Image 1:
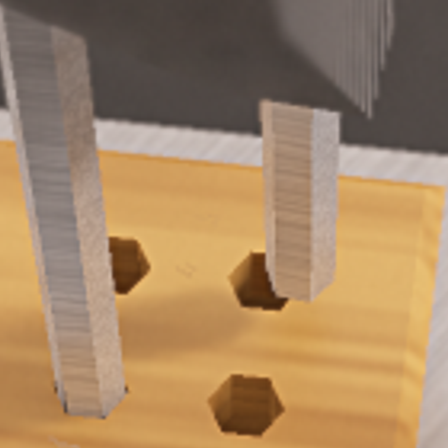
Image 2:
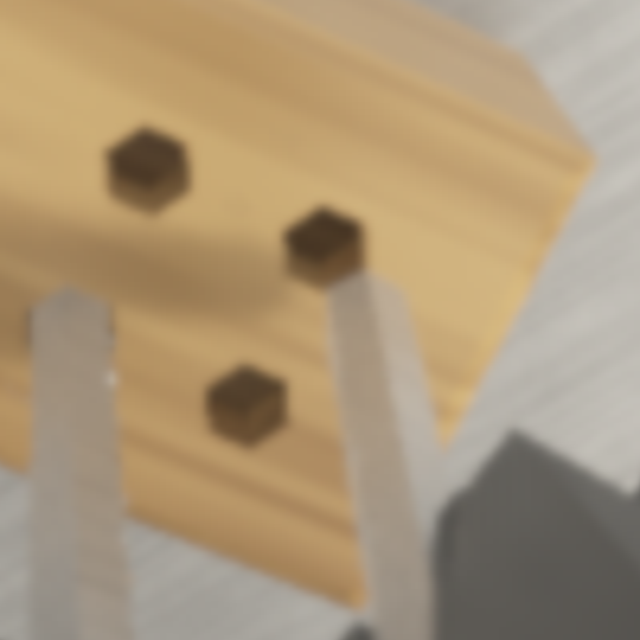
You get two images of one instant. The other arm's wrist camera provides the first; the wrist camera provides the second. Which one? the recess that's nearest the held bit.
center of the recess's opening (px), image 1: (264, 281)
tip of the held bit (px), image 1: (300, 274)
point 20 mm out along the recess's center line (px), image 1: (264, 102)
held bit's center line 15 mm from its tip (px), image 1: (300, 156)
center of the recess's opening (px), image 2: (325, 249)
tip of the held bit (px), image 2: (364, 308)
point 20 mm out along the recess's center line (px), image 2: (368, 375)
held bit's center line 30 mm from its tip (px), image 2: (416, 575)
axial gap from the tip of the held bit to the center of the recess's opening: 0.003 m
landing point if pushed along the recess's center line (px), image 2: (357, 289)
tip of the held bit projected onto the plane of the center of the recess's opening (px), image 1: (299, 301)

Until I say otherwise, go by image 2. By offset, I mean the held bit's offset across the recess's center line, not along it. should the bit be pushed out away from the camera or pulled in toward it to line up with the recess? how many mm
pulled in toward the camera, 3 mm

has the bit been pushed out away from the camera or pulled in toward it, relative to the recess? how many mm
pushed out away from the camera, 3 mm

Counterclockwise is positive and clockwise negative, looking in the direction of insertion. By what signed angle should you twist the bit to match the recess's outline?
+6°

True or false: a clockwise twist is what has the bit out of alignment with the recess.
True

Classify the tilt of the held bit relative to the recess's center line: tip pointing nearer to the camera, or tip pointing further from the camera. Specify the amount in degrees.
nearer, 3°

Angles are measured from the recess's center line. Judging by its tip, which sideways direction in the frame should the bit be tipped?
Left

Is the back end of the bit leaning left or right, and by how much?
Left, 3°
